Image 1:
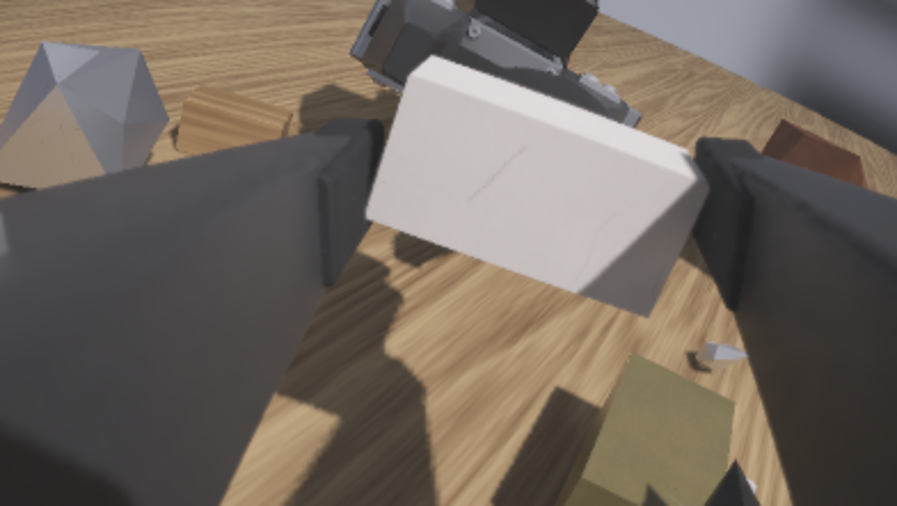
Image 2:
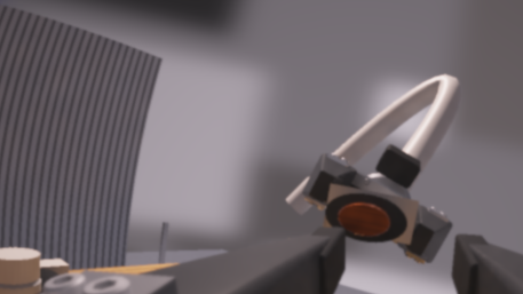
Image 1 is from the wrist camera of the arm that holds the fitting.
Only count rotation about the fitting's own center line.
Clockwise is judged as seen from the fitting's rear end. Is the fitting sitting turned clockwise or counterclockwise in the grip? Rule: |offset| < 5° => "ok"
clockwise
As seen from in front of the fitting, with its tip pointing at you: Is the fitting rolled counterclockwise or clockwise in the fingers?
counterclockwise
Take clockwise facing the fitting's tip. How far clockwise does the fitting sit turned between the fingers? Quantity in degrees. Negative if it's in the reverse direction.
-17.6
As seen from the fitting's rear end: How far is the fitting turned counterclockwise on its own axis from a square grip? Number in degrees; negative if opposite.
-17.6
